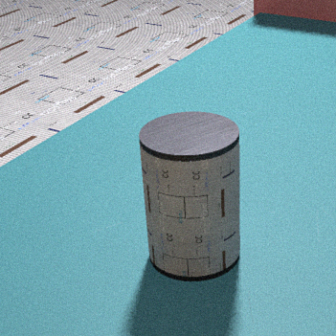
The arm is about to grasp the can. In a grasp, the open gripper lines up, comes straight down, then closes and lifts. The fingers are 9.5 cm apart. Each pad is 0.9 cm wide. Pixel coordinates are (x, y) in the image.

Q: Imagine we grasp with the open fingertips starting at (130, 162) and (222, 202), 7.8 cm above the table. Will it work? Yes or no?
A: Yes
